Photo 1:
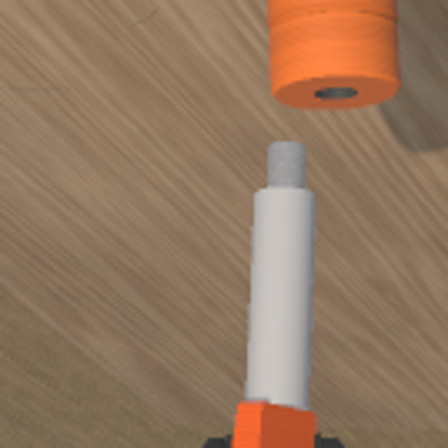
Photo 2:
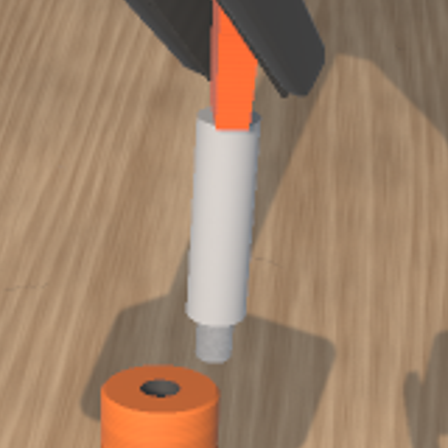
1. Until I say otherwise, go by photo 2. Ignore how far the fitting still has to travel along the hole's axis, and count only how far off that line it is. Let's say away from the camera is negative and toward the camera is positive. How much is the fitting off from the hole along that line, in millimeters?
+1 mm
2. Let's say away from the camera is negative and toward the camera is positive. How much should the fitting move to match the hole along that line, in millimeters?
-1 mm
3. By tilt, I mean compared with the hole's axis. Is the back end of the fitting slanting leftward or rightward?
It slants rightward.
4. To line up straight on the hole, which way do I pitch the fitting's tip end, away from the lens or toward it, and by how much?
Toward the lens, 5.2°
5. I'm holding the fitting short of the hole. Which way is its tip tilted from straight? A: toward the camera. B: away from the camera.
B
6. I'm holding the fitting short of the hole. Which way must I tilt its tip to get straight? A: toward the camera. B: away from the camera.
A
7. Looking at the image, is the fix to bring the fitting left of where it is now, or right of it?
The fix is to bring it left.
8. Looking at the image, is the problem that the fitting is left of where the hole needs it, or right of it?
It's right of it.
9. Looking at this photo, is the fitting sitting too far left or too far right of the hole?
It's sitting too far right.
